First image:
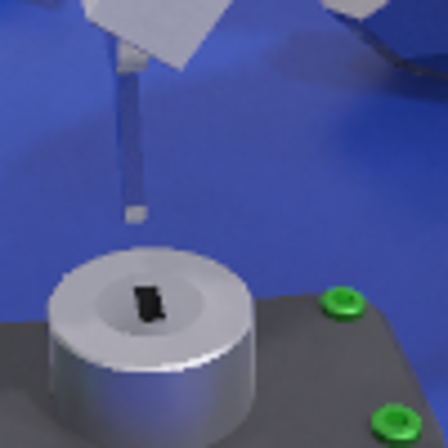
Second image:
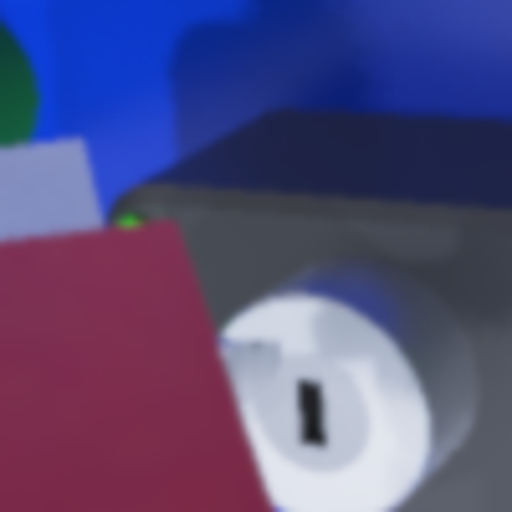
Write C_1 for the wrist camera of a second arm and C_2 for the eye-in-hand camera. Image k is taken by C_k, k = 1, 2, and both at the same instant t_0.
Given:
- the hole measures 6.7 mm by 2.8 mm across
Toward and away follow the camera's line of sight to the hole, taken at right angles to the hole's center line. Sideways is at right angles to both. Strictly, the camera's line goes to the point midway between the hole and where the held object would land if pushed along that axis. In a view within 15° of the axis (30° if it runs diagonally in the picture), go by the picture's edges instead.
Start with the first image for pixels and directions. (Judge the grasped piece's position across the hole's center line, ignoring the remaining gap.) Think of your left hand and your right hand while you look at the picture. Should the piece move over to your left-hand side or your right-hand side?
It should move over to the right-hand side.

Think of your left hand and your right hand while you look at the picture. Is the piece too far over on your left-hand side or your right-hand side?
It's too far over on the left-hand side.

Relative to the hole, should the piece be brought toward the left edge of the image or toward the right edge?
It should be brought toward the right edge.

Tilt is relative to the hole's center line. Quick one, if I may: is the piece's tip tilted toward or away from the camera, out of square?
Toward

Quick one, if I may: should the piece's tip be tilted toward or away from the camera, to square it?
Away

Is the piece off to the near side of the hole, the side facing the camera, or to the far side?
far

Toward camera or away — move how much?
8.4 mm toward the camera.

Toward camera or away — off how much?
8.4 mm away from the camera.
